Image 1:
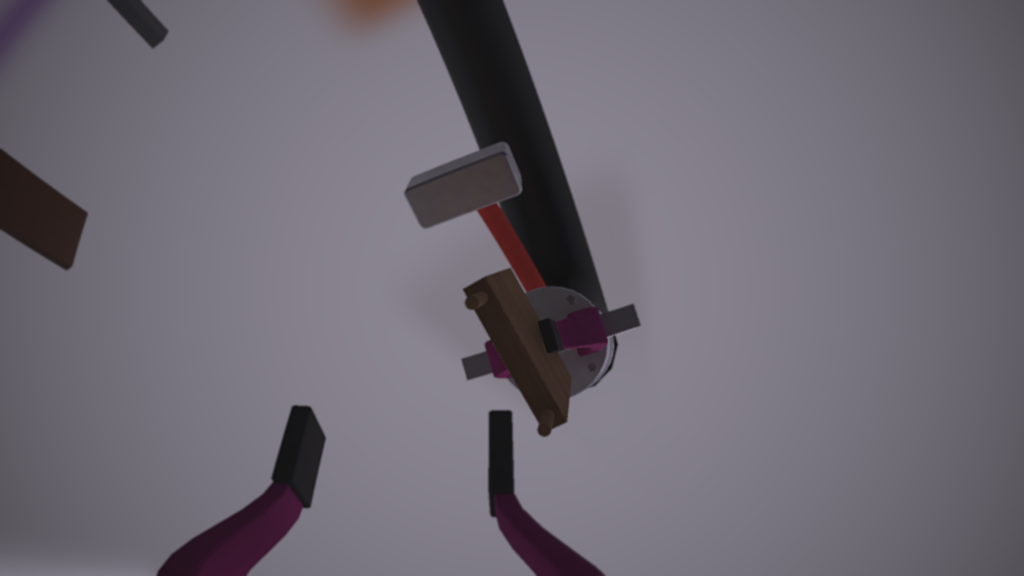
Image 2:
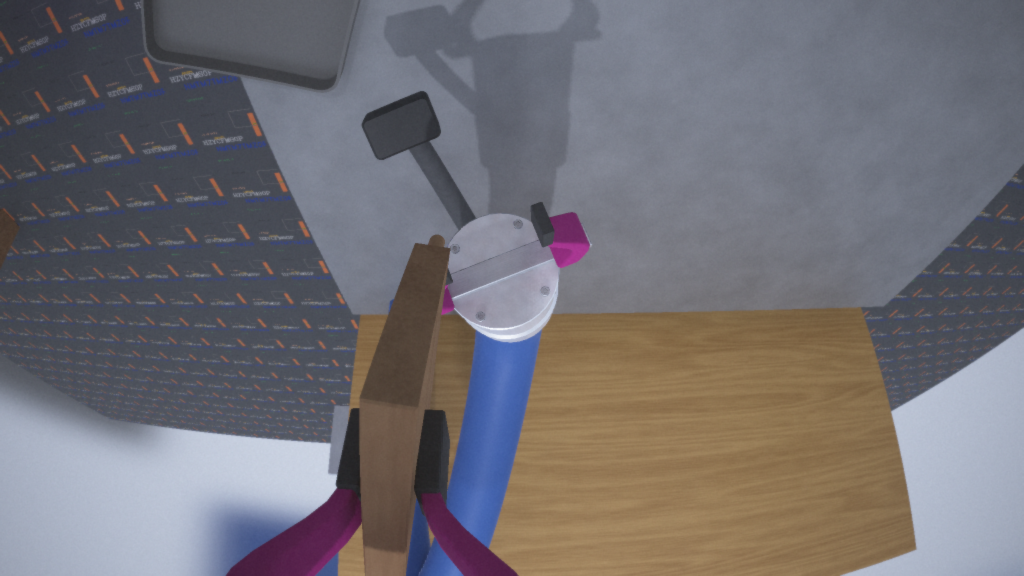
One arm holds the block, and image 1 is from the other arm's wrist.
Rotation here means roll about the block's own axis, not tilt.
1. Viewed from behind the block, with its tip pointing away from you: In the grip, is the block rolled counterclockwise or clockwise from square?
clockwise

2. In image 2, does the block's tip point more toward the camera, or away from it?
away

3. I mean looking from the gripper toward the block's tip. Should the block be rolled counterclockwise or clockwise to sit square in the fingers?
counterclockwise

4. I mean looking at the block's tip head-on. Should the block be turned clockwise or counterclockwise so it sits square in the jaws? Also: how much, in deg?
clockwise, 10 degrees

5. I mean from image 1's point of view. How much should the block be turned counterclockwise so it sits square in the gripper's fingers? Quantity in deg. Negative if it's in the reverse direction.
-10

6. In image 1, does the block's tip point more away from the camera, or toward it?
toward
